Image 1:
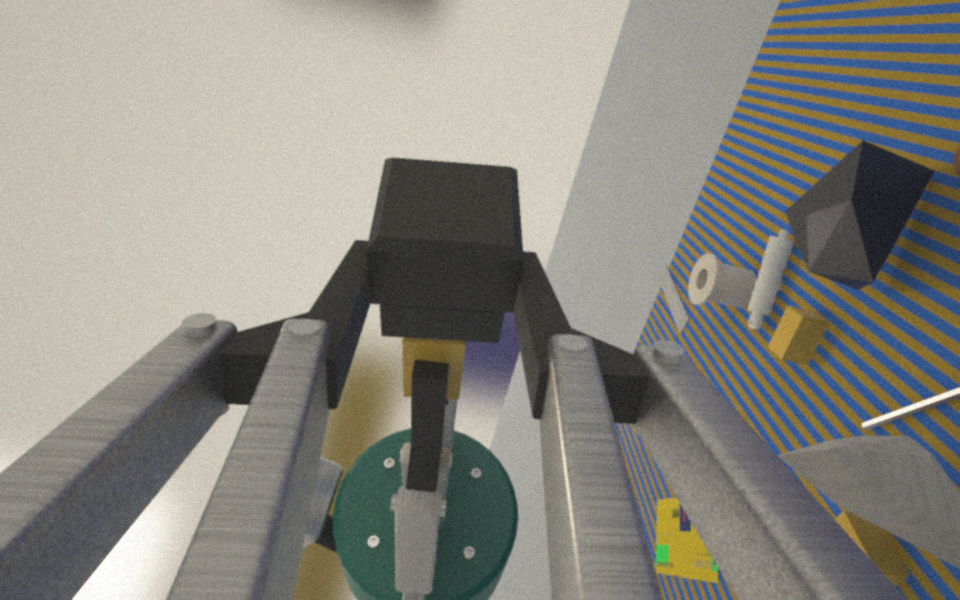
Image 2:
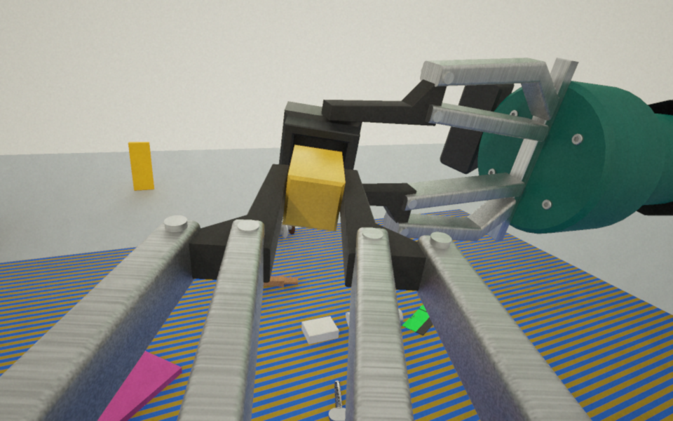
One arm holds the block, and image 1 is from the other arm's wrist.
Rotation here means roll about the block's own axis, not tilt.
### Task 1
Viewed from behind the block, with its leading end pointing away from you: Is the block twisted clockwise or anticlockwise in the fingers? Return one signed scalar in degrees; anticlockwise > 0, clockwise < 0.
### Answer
-4.4
